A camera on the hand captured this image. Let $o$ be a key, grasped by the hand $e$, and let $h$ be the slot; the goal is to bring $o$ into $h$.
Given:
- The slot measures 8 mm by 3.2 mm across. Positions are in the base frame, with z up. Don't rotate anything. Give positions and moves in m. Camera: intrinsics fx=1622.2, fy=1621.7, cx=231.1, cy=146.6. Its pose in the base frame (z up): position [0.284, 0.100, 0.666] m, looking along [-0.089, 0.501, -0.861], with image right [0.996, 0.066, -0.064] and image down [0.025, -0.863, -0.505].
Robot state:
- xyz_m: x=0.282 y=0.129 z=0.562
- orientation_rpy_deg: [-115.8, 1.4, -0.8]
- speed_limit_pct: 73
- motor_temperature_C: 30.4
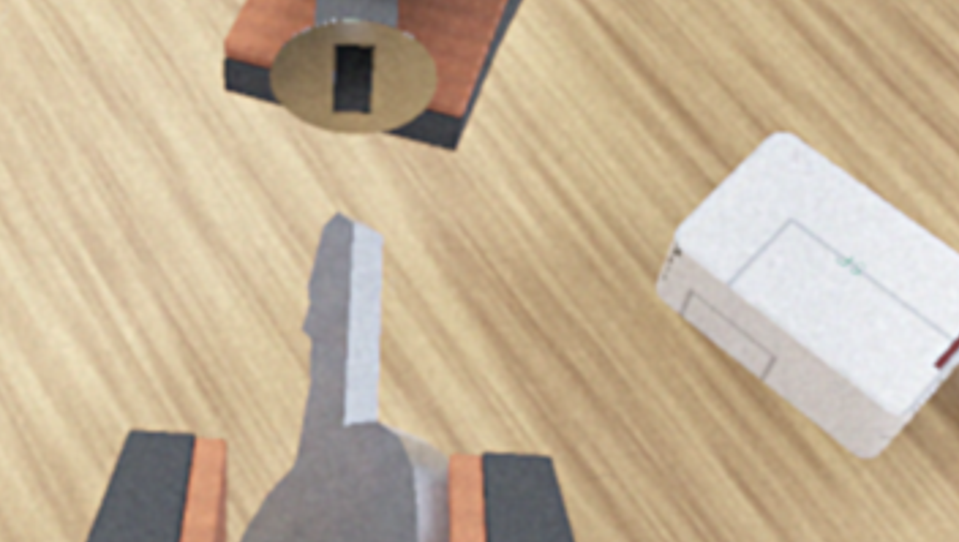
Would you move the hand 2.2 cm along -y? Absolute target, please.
x=0.282 y=0.107 z=0.562
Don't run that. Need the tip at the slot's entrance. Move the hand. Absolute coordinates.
x=0.282 y=0.141 z=0.564
